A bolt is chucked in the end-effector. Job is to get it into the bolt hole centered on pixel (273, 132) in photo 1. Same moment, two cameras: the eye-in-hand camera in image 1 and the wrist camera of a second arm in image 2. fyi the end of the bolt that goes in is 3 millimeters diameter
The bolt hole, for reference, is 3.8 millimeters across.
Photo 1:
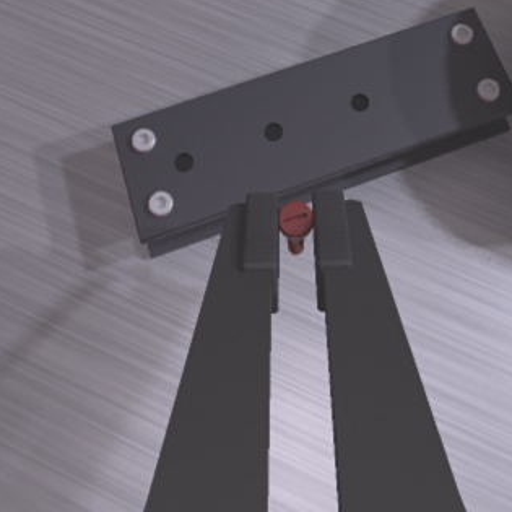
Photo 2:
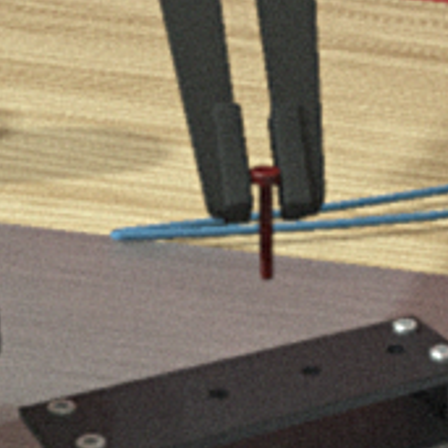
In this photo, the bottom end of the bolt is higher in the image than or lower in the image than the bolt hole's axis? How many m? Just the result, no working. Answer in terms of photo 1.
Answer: 0.024 m lower

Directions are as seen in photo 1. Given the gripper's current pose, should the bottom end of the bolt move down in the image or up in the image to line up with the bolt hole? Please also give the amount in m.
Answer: 0.024 m up

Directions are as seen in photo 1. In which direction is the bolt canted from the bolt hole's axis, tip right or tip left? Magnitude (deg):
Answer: 0.0 degrees

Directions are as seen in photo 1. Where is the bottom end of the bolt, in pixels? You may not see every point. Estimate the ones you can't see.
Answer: (295, 246)

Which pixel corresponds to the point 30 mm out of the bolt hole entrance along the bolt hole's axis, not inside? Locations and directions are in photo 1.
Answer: (269, 76)

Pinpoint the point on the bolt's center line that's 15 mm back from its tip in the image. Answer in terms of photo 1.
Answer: (295, 227)

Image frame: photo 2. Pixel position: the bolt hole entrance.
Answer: (311, 371)

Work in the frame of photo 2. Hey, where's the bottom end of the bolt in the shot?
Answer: (266, 277)

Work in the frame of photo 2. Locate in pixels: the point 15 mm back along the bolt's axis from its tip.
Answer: (265, 203)

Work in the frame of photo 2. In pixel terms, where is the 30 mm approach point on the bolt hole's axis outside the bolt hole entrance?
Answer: (312, 214)

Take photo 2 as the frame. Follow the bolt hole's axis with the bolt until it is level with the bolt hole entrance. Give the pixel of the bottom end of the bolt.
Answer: (267, 316)

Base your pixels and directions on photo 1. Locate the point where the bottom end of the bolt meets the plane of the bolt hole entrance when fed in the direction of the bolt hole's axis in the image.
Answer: (295, 255)
